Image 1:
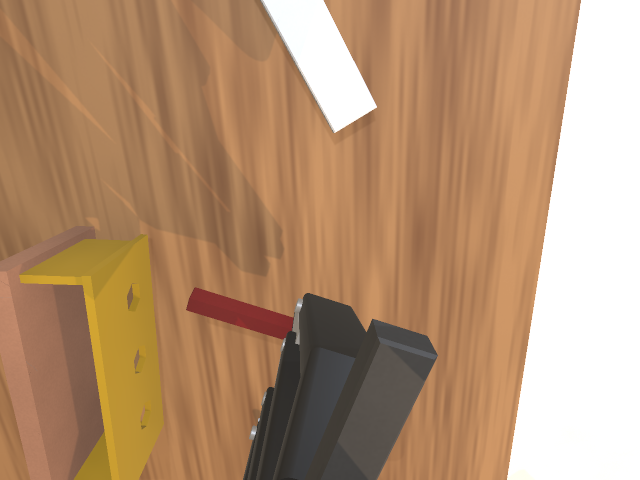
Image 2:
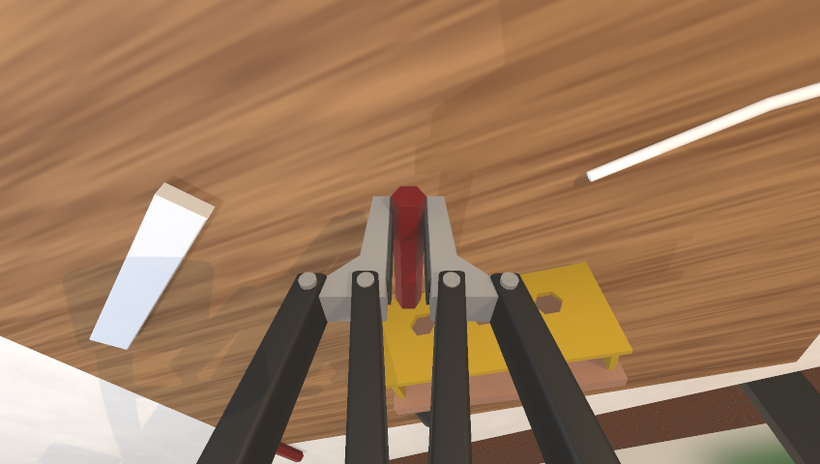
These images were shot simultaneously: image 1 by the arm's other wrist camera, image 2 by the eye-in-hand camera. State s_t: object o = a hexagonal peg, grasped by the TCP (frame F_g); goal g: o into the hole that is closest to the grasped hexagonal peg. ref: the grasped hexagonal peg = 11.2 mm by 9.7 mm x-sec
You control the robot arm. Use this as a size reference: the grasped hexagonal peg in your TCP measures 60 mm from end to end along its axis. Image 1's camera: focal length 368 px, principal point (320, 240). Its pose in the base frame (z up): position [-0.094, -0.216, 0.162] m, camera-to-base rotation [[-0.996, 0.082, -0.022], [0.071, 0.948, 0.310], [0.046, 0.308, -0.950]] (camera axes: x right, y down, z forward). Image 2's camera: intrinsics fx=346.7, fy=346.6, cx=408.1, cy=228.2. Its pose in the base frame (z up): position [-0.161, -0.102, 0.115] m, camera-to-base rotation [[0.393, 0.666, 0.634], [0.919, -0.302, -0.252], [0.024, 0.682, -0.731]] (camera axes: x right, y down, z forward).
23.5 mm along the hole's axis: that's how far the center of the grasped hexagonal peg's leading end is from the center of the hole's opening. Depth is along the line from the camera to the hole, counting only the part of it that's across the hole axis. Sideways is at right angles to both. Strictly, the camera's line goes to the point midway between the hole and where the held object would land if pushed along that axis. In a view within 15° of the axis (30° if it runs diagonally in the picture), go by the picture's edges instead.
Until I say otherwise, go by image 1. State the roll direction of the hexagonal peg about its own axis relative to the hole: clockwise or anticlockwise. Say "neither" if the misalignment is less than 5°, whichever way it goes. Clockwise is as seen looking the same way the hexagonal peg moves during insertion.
neither
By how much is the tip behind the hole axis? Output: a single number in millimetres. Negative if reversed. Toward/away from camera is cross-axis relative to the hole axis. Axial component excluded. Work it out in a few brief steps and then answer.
Image 1: tip at (191, 298), hole at (133, 297)
Image 2: tip at (408, 299), hole at (422, 324)
Let g be the gap along the axis, d the offset away from image 1's camera, and s the offset downward in image 1
s ≈ -0.1 mm
In image 1 it looks 21.1 mm out along the axis: 0.92 g + 0.38 d = 21.1
In image 2 it looks -1.1 mm across the axis (right is positive): 0.72 d + 0.69 s = -1.1
Solving: g = 23.5 mm, d = -1.4 mm
Answer: -1.4
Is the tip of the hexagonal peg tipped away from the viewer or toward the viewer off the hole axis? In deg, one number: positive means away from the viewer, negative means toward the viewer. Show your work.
If it were straight, the hexagonal peg would be seen about 75° from end-on
It's seen about 80° from end-on
Its rear end leans 80 - 75 = 5° away from the viewer, so its tip points toward the viewer
Answer: -5
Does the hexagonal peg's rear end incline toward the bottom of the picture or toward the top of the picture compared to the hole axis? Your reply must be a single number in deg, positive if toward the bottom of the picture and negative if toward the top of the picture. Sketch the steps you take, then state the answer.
Tip at (191, 298)
30 mm back along its center line: (261, 320)
If it were straight, that would be at (265, 301)
The difference has a component of 19.4 px toward the bottom of the picture
At about 2.46 px/mm, that's 19.4 / 2.46 = 7.9 mm
Its rear end leans asin(7.9 / 30) = 15° that way, so its tip points toward the top of the picture
Answer: 15
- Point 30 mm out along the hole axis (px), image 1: (208, 299)
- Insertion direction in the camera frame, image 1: [-1.00, -0.04, -0.06]
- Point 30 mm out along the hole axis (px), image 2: (406, 288)
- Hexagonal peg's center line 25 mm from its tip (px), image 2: (408, 264)
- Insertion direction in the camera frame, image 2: [0.27, 0.70, 0.66]
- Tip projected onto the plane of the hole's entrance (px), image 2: (421, 326)
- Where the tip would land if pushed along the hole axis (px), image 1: (132, 297)
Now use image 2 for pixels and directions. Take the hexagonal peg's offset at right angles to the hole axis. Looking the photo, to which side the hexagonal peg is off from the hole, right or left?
Left
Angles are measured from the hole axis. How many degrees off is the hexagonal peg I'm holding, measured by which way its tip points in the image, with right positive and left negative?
-14°
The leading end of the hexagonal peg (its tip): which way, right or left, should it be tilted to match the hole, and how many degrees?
Right, 14°
